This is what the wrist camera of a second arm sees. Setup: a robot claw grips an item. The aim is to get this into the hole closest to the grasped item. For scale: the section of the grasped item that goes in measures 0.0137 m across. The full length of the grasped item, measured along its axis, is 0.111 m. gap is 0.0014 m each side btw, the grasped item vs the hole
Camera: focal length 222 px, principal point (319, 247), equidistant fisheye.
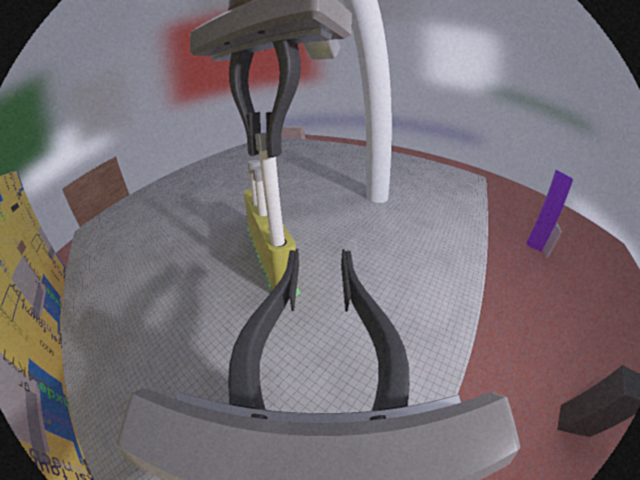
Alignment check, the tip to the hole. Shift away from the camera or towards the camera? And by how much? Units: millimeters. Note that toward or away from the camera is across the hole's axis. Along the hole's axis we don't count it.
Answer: 2.1 mm away

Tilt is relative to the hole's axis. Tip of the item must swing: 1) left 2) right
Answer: 1

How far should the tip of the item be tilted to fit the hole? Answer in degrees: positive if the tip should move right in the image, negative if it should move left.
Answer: -3°

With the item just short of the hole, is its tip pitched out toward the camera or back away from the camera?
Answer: Out toward the camera

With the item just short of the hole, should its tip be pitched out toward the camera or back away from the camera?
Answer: Back away from the camera
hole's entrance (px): (279, 242)
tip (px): (277, 243)
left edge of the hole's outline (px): (271, 242)
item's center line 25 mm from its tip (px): (274, 221)
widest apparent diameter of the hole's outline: 16 px
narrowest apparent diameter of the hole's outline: 9 px
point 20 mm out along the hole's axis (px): (278, 225)
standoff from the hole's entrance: 0.6 mm
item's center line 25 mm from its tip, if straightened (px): (276, 222)
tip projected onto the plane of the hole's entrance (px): (278, 243)
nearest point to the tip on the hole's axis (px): (279, 241)
